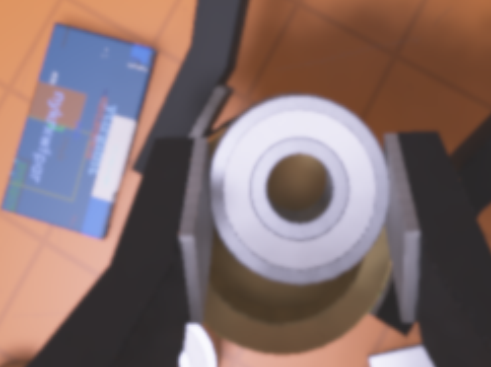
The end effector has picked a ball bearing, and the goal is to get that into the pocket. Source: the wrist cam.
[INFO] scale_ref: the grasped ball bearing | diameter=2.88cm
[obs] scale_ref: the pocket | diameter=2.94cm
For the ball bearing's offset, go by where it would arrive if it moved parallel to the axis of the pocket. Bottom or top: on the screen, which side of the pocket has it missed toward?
top

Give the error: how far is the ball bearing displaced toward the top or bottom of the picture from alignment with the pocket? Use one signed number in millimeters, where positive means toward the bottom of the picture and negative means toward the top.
-8.9 mm

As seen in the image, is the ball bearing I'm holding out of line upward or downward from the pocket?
upward

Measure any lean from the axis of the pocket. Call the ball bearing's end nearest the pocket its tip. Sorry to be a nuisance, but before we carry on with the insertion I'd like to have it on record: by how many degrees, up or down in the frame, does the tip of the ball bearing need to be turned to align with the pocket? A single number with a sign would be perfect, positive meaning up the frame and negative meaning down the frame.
-4°

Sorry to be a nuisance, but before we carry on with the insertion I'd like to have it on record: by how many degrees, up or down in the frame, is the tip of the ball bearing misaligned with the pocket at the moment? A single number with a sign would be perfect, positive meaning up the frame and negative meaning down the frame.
+4°

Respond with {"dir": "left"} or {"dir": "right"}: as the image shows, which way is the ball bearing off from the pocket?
{"dir": "right"}

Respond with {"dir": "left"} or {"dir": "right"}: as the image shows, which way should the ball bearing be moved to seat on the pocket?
{"dir": "left"}

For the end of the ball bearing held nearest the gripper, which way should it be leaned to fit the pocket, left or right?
left

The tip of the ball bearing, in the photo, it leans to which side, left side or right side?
left
